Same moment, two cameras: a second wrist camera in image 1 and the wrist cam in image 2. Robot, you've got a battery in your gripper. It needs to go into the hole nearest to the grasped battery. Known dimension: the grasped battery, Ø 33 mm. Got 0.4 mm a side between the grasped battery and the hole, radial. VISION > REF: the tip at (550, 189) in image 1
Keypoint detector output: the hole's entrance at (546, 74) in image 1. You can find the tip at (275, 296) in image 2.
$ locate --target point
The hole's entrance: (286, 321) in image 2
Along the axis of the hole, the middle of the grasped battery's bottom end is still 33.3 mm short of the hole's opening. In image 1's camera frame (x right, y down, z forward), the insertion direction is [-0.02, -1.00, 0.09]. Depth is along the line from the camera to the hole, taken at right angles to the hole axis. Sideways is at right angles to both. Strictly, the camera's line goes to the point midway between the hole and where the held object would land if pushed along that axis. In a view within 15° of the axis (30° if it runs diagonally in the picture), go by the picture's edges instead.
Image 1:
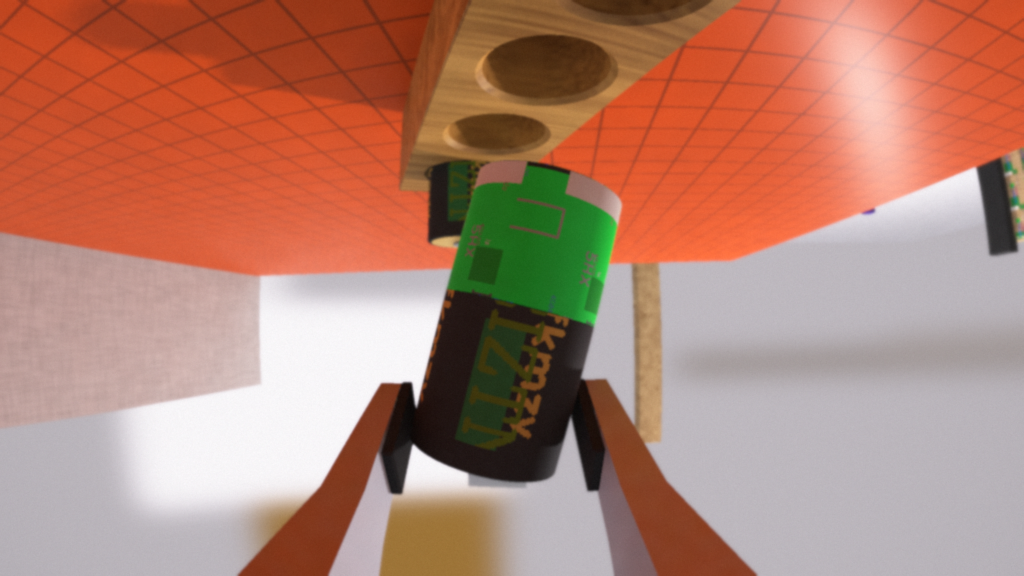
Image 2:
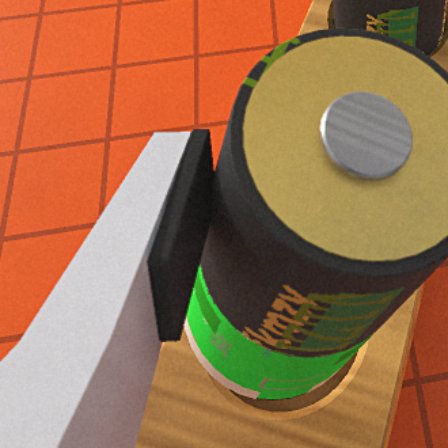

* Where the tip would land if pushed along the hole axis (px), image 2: (290, 348)
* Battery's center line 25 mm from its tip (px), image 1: (523, 296)
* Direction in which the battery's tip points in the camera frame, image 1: [0.25, -0.96, 0.10]

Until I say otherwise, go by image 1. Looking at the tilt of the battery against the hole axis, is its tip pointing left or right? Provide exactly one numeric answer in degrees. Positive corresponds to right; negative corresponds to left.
15

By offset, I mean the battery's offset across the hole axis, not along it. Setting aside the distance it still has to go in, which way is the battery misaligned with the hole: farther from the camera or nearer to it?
Nearer

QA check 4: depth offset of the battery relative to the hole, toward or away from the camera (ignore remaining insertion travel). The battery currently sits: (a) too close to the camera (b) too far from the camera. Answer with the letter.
a
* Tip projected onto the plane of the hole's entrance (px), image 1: (544, 64)

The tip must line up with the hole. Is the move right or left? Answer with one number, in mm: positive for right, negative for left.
0.5
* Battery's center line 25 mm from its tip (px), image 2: (304, 245)
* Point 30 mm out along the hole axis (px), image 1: (552, 182)

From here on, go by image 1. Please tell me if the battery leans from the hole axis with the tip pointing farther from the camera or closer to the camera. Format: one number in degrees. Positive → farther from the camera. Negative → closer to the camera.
2

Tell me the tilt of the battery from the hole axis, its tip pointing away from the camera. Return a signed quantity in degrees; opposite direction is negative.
2

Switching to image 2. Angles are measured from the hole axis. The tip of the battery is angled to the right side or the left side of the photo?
It is angled to the left side.

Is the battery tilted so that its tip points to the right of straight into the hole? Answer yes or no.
no
